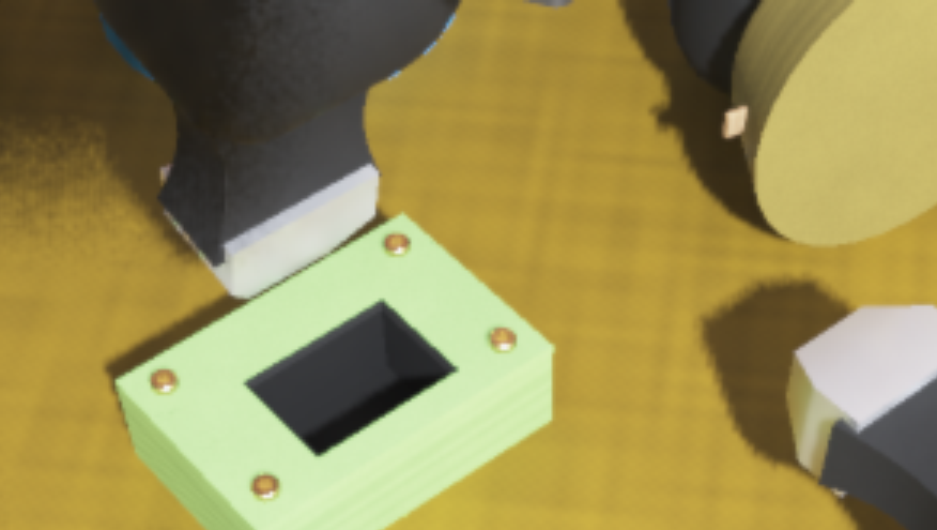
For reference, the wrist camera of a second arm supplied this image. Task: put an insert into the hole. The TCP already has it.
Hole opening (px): (350, 376)
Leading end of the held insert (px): (269, 252)
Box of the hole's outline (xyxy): [251, 305, 450, 451]
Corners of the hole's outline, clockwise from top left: (251, 383), (381, 305), (450, 369), (318, 451)
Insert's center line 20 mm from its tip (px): (271, 155)
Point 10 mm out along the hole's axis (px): (345, 329)
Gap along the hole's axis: 28.0 mm
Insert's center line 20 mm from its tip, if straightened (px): (250, 135)
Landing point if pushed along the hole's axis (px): (291, 390)

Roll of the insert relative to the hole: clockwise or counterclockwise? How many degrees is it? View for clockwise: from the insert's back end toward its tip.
0°

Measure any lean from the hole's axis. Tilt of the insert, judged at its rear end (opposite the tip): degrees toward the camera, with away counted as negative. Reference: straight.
10°

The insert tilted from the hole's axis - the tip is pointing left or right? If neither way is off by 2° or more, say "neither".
Left

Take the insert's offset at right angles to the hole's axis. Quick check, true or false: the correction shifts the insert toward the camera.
False

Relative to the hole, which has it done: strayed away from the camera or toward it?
toward
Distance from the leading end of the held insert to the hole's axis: 9.4 mm
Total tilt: 12°
